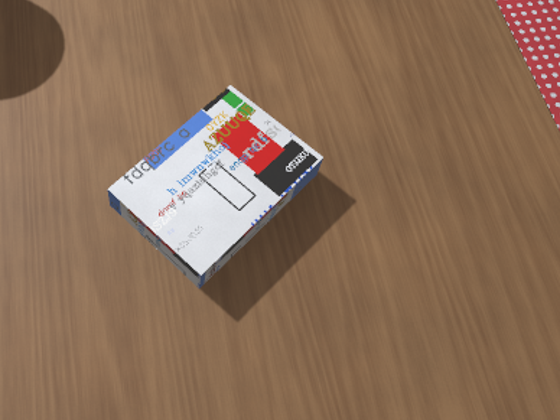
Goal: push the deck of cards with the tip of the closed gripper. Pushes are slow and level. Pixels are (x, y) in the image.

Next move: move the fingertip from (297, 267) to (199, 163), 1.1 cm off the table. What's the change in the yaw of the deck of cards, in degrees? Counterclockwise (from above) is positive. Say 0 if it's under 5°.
0
